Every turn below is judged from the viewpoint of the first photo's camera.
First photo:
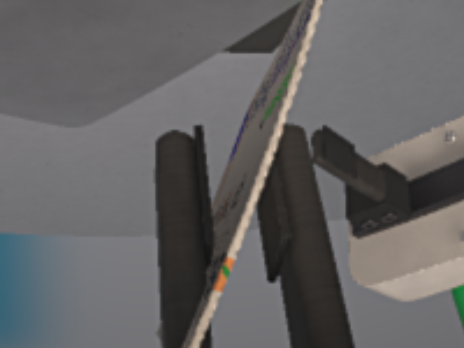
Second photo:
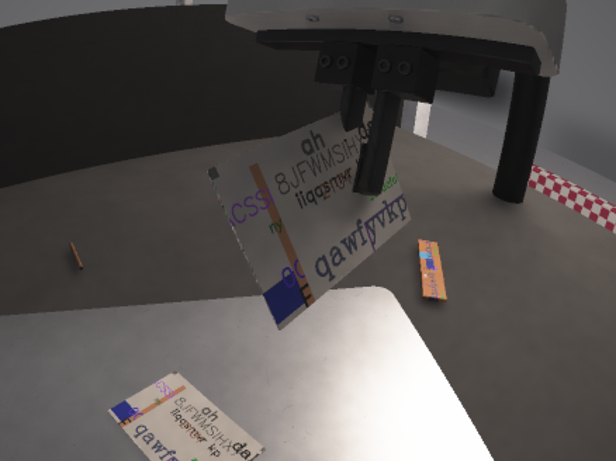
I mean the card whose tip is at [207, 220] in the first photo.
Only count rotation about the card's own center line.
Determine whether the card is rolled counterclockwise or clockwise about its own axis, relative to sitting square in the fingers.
clockwise
